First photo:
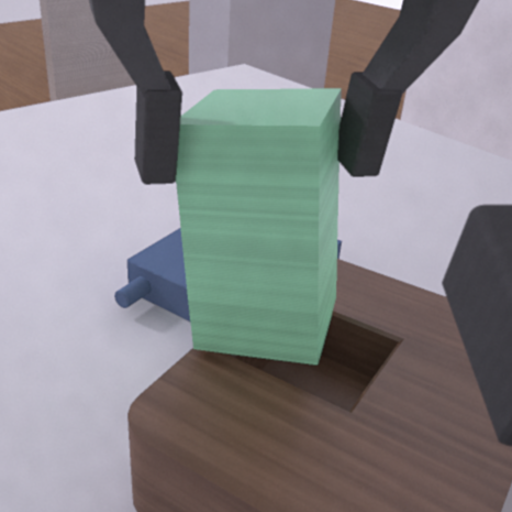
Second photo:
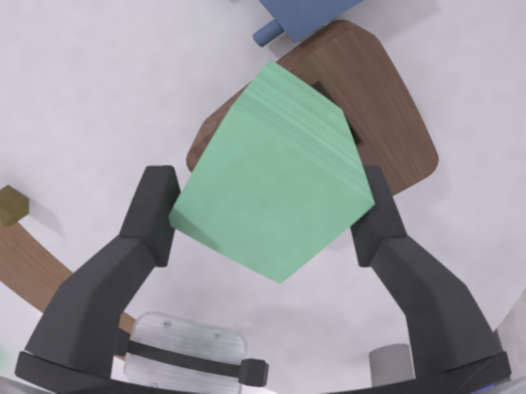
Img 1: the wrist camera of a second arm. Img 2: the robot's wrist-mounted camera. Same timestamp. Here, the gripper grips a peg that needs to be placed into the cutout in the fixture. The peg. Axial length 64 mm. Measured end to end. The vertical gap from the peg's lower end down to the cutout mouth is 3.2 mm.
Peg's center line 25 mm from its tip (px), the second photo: [276, 141]
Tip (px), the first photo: [268, 322]
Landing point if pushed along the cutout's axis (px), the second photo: [282, 114]
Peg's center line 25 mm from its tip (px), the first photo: [265, 246]
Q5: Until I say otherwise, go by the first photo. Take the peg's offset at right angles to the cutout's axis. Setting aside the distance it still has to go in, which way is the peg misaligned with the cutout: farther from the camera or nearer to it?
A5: Farther
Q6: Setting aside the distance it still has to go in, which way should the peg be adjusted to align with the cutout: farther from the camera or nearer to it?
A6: Nearer
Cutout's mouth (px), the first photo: [318, 347]
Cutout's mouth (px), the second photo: [308, 136]
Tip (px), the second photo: [282, 117]
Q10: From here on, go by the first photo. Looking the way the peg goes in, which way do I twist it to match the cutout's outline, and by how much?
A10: Clockwise, 17.2°
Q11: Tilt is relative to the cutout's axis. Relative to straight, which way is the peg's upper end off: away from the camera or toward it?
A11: Its upper end is off away from the camera.
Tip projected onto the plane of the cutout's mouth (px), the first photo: [267, 330]
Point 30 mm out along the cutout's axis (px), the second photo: [315, 177]
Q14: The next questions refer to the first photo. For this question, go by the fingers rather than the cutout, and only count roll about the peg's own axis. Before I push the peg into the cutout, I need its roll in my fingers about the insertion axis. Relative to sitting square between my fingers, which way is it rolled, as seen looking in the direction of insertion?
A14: Clockwise
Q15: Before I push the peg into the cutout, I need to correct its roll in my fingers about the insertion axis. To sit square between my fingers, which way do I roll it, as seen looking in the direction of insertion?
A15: Counterclockwise
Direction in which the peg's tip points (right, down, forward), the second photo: [0.13, -0.58, 0.81]
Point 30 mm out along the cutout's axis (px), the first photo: [332, 259]
